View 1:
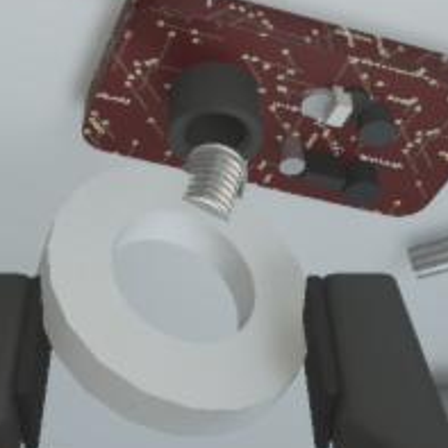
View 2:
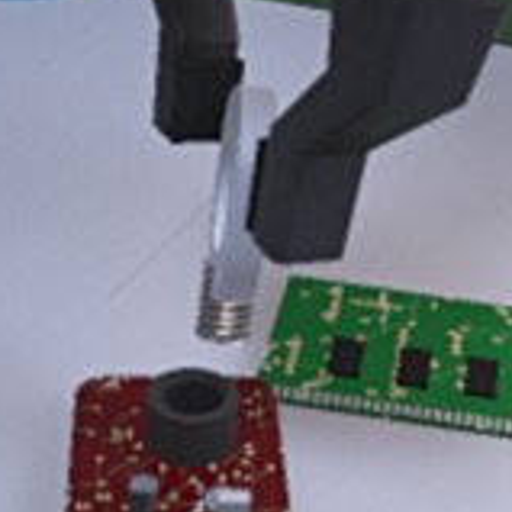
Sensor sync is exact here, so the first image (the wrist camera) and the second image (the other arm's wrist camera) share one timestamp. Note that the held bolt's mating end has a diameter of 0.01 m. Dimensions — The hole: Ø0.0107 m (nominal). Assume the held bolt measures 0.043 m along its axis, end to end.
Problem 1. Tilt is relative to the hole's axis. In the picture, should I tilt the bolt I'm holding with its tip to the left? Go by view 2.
No

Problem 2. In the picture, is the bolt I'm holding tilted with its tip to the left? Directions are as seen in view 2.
Yes

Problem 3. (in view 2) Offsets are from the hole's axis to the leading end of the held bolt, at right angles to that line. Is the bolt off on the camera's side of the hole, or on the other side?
the other side

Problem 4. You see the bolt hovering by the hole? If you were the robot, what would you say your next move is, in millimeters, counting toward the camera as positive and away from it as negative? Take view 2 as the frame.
+2 mm

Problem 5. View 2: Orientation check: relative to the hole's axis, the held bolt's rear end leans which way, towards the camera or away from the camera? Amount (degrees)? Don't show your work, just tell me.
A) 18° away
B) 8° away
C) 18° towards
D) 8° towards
A

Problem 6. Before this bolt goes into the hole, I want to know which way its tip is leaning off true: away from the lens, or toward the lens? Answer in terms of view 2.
Toward the lens
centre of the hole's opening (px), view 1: (215, 138)
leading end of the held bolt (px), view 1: (217, 167)
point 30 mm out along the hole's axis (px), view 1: (222, 302)
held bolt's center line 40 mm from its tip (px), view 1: (142, 384)
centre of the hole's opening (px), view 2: (192, 393)
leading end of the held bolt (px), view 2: (221, 337)
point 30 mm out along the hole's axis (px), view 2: (196, 243)
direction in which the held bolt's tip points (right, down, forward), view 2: [-0.12, 0.95, 0.28]
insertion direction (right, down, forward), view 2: [-0.01, 0.82, 0.57]
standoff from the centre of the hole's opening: 10 mm
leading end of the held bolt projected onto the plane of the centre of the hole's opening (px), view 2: (219, 387)
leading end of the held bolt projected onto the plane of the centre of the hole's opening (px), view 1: (214, 116)
